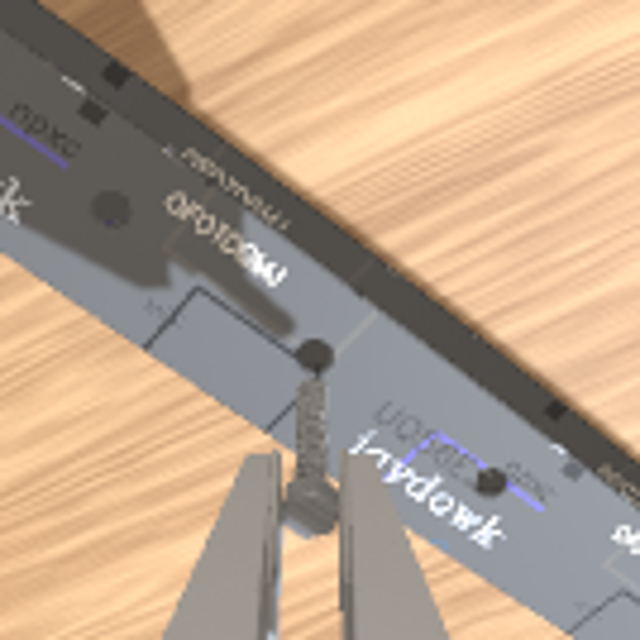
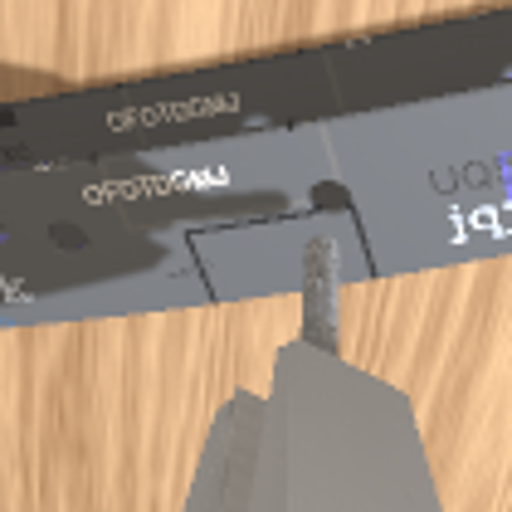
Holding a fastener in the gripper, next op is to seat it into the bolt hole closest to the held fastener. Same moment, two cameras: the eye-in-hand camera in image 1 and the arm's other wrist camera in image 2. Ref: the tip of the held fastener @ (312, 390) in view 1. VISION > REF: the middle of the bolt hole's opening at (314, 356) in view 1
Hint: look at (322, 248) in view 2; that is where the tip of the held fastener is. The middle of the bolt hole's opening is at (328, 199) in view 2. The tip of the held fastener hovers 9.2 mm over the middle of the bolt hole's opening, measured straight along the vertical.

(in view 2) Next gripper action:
It's lined up and straight, so guide it straight in.
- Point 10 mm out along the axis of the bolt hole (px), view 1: (313, 396)
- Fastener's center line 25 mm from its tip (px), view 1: (310, 512)
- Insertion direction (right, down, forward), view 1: [0.01, -0.53, 0.85]
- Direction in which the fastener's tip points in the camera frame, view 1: [0.01, -0.53, 0.85]
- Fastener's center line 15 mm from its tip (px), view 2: (319, 341)
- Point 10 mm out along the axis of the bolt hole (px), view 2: (326, 253)
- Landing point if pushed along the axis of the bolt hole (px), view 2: (324, 198)
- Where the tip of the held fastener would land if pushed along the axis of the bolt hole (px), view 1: (313, 354)
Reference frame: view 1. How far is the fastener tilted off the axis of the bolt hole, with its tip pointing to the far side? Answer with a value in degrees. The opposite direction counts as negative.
-0.1
